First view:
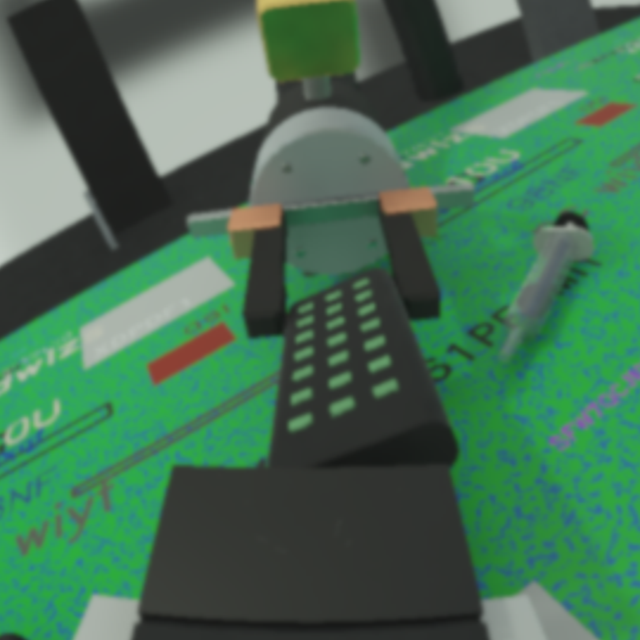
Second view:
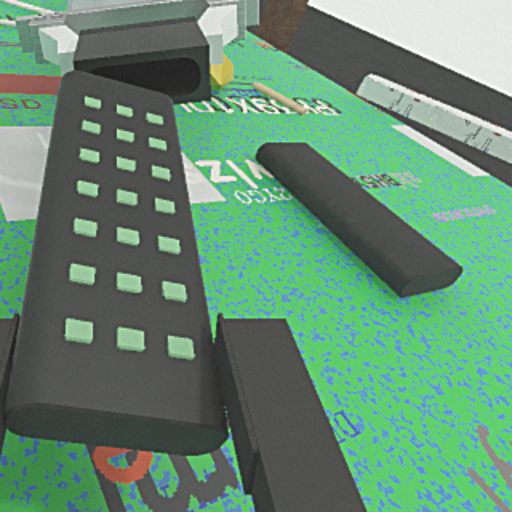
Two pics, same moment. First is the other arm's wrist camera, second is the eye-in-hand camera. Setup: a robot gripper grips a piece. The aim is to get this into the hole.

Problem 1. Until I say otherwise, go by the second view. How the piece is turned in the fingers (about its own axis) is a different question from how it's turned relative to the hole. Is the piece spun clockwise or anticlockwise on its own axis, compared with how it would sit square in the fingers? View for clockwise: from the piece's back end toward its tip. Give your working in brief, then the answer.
Across its tip, its midline runs from [61, 83] to [169, 112]
Square in the fingers, that would run from [59, 98] to [173, 97]
So it's rolled about 18° clockwise
=> Clockwise
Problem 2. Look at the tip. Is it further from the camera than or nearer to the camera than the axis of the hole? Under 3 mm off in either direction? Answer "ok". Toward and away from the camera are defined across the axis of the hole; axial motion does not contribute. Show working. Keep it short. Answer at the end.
The second view: tip at [116, 97], hole at [143, 81]
The first view: tip at [360, 478], hole at [310, 507]
Let g be the gap along the axis, d the offset away from the second view's camera, and s the offset to the right in the second view
s ≈ -9.5 mm
In the second view it looks 4.5 mm out along the axis: 0.38 g + 0.92 d + 0.07 s = 4.5
In the first view it looks 5.7 mm out along the axis: 0.76 g - 0.65 d - 0.04 s = 5.7
Solving: g = 8.7 mm, d = 2.0 mm
=> ok
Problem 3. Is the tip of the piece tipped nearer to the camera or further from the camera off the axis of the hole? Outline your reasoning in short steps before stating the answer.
Tip at [116, 97]
50 mm back along its center line: [117, 207]
If it were straight, that would be at [115, 181]
The difference has a component of 27.9 px further from the camera
At about 3.25 px/mm, that's 27.9 / 3.25 = 8.6 mm
Its back end leans asin(8.6 / 50) = 10° that way, so its tip points nearer to the camera
=> Nearer
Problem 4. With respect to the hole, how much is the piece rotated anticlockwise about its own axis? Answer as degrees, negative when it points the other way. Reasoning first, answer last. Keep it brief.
Across its tip, its midline runs from [61, 83] to [169, 112]
Matched to the hole, that would run from [60, 103] to [173, 91]
So it's rolled about 25° clockwise
=> -25
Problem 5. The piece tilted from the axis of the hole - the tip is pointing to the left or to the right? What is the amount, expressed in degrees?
0 degrees
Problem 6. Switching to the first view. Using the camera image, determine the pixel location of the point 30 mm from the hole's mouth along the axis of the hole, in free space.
[310, 403]
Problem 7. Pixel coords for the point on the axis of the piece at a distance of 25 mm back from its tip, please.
[353, 413]
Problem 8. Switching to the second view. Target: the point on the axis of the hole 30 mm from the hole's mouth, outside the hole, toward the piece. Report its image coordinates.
[147, 119]
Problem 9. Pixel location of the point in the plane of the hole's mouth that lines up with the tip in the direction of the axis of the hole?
[116, 87]
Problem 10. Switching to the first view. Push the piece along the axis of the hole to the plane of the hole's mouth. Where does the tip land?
[363, 511]
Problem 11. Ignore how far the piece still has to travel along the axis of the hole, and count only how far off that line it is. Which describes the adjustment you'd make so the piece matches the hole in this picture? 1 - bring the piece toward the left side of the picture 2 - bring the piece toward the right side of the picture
1
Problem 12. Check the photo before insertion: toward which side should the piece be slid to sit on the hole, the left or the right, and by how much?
The left, 9.5 mm
